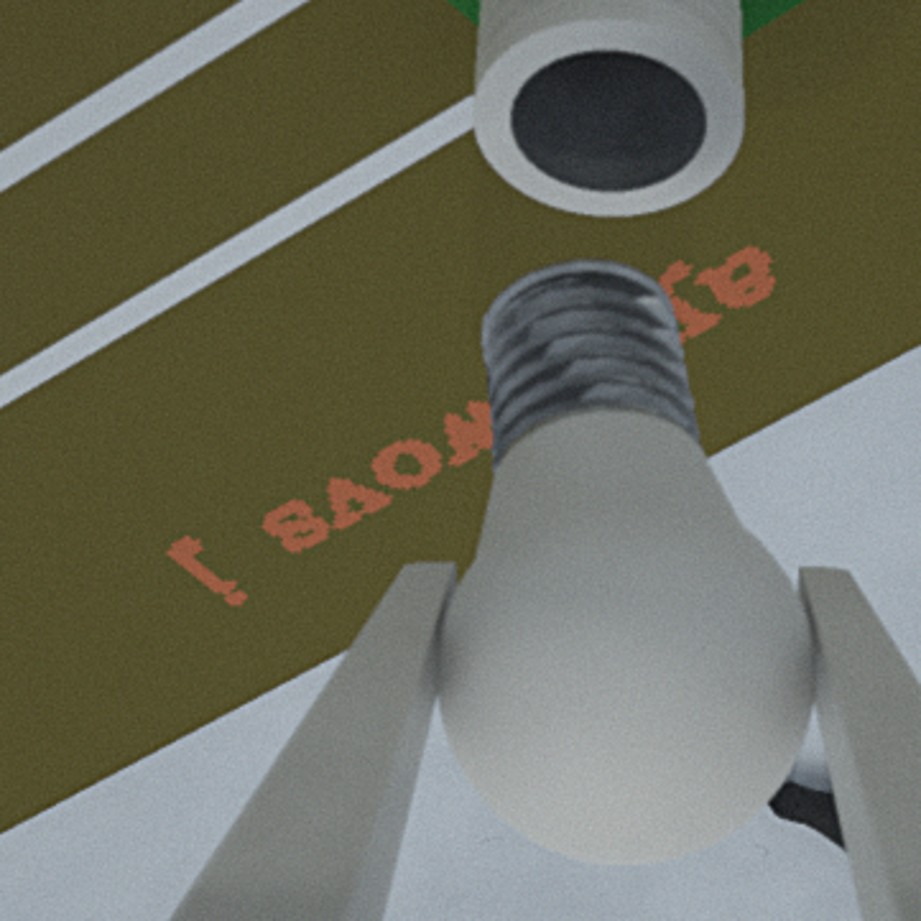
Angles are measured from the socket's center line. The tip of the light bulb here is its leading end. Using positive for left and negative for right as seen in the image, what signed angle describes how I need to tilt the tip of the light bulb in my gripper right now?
-7°

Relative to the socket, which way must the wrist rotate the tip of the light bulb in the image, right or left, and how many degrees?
Right, 7 degrees

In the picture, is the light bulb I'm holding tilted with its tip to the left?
Yes

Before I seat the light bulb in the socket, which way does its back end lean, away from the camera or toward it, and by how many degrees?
Toward the camera, by 7 degrees.

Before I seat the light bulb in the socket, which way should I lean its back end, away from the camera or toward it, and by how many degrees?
Away from the camera, by 7 degrees.

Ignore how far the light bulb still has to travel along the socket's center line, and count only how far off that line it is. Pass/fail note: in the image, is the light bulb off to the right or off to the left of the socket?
Off to the left

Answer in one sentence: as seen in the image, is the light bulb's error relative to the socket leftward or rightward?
Its error is leftward.

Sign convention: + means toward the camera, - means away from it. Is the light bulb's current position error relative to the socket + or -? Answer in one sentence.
The error is -.

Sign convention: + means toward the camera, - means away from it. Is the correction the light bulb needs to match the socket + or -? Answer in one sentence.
The correction is +.
